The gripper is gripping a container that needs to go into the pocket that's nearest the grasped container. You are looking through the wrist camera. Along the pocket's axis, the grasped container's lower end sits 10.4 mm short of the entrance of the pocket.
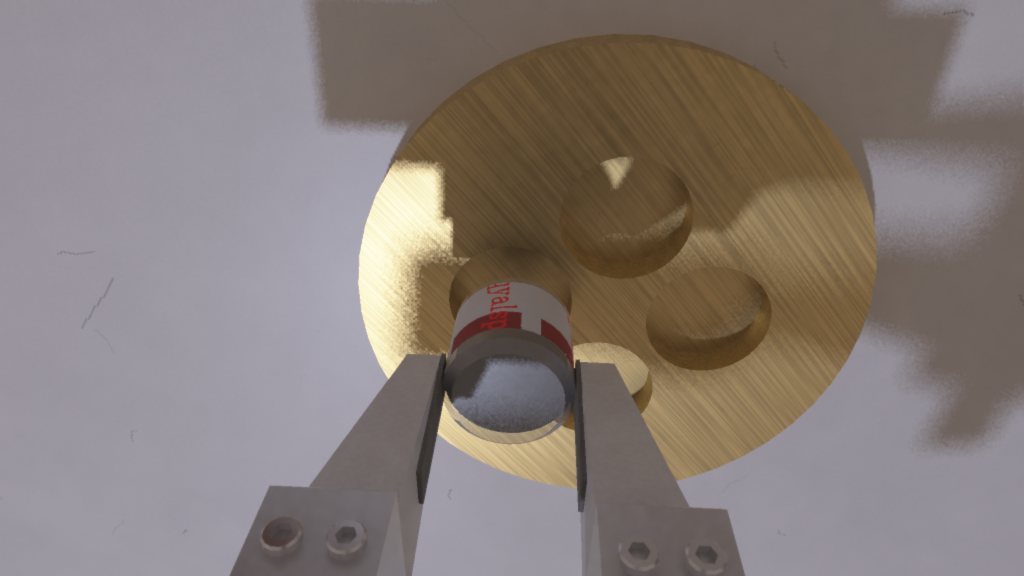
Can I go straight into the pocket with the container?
Yes. It's lined up and straight, so push it straight in.
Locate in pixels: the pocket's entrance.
[510, 302]
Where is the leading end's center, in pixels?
[513, 323]
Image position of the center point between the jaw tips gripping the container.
[510, 371]
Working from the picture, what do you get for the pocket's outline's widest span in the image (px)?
122 px
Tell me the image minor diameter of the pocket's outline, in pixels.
105 px
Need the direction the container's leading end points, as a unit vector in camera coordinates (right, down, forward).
[0.04, -0.49, 0.87]
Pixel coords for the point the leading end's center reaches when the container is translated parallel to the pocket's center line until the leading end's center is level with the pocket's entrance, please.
[515, 299]
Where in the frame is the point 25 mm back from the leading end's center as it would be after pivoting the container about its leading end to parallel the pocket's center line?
[507, 395]
